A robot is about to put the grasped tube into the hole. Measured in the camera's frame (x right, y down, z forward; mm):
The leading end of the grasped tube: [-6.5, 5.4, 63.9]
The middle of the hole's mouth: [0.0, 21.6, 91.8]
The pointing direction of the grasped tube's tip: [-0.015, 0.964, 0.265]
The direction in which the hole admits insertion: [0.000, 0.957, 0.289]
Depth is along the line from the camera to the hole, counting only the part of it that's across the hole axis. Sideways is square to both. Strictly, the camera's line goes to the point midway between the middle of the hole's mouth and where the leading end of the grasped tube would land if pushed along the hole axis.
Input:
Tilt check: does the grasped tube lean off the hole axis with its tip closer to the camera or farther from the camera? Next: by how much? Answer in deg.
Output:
1° closer
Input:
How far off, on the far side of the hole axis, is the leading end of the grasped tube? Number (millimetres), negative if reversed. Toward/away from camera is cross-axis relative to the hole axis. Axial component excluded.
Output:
-21.7
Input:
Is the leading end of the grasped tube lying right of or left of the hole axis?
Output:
Left
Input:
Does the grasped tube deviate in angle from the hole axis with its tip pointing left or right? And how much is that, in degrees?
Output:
1° left
